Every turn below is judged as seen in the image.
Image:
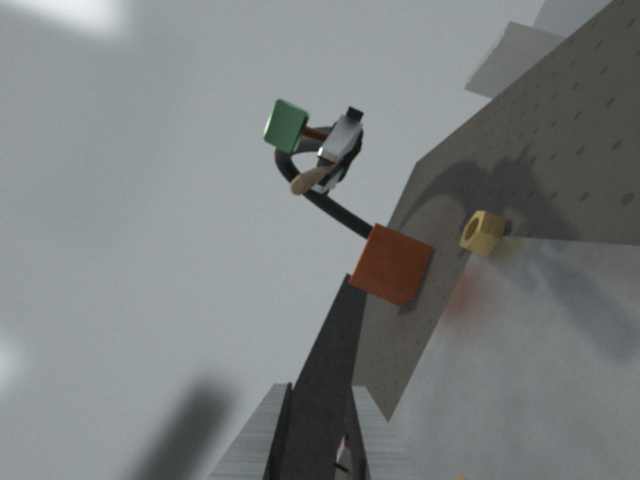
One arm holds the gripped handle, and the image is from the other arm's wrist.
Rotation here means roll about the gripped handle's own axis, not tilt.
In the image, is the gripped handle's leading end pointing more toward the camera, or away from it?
Toward
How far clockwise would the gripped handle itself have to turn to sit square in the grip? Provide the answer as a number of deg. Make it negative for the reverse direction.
-21
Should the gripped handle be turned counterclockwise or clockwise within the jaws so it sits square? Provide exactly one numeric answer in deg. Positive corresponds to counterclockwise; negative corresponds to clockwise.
21
